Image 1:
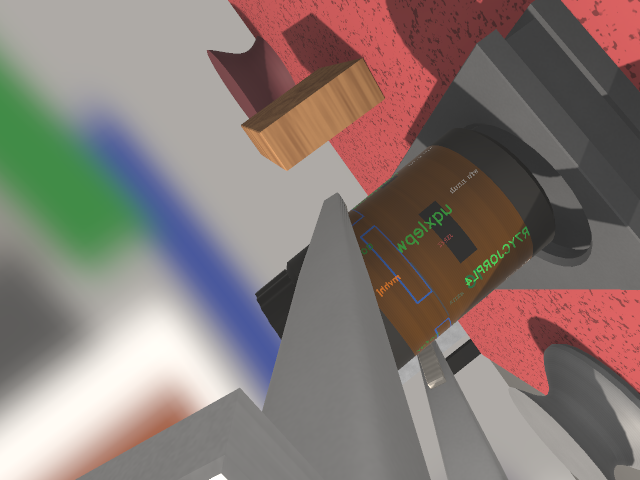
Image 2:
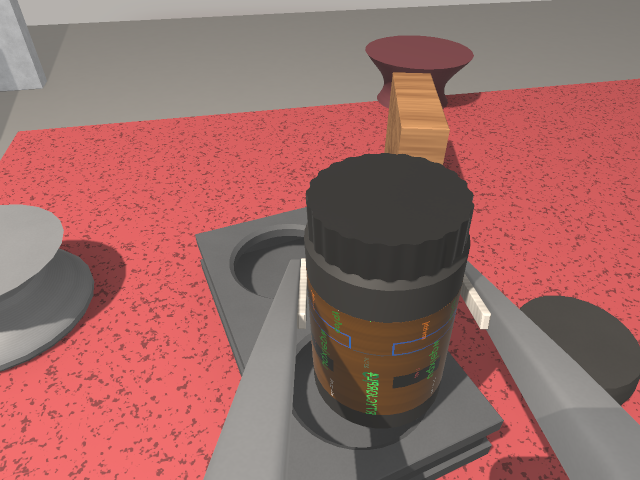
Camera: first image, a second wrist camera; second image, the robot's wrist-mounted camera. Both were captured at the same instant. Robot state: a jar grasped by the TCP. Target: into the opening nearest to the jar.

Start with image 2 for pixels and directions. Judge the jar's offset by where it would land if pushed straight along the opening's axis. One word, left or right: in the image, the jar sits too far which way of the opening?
right
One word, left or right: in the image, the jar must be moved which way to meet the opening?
left
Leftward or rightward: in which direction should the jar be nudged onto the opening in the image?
Leftward
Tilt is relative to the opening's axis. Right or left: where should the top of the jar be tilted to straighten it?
right
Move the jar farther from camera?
No
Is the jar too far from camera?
Yes
